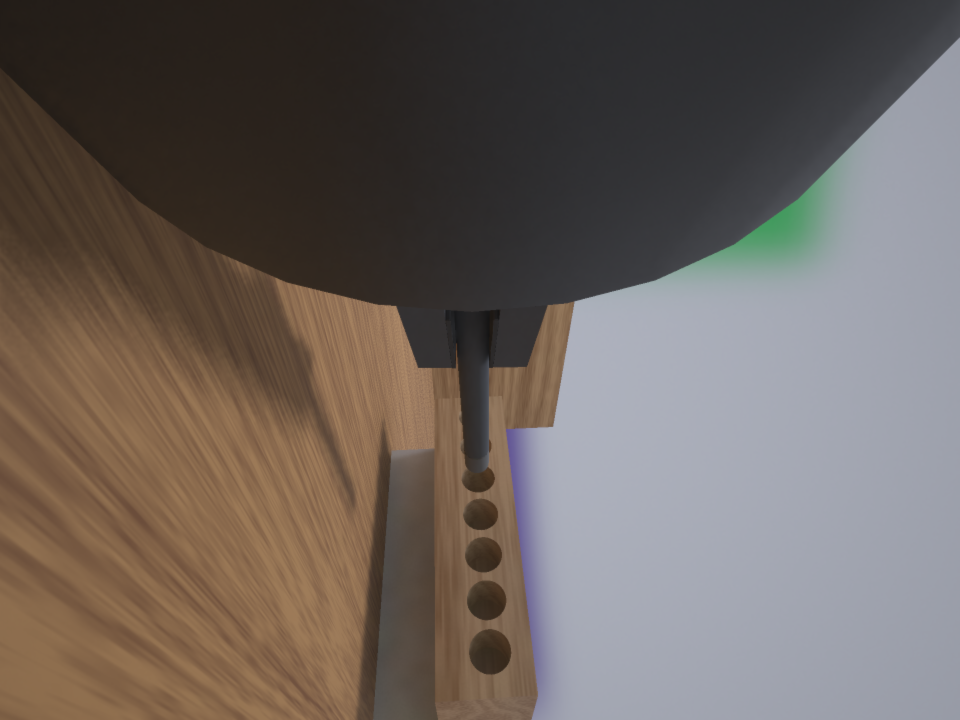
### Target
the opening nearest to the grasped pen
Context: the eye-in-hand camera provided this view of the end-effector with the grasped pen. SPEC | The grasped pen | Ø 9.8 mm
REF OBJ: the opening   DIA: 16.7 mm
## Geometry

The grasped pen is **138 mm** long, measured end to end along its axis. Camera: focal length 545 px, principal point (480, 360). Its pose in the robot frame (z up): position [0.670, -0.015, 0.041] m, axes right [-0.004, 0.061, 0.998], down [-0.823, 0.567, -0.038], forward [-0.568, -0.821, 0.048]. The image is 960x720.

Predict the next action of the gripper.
Tilt the grasped pen's rear end 9.2° farther from the camera, pivoting on its leading end. Move the grasped pen 3 mm farther from the camera. Then guide it straight in.
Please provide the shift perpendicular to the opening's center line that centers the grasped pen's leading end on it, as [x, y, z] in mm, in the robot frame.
[0.5, -2.8, 2.0]
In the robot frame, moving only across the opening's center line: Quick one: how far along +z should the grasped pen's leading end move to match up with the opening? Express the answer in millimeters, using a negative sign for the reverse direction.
+2
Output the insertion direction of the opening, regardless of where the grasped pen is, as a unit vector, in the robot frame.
[-0.99, -0.16, 0.00]
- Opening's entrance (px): (480, 514)
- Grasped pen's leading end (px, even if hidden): (476, 463)
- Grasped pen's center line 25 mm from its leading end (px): (475, 433)
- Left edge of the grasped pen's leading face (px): (467, 463)
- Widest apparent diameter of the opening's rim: 35 px
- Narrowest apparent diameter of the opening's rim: 31 px
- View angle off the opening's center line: 30.3°
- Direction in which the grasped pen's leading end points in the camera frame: [0.01, 0.60, 0.80]
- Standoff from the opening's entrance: 45 mm
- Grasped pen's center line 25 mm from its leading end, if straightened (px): (477, 424)
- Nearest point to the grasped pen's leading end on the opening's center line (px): (481, 457)
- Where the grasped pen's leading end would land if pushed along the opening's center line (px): (476, 519)
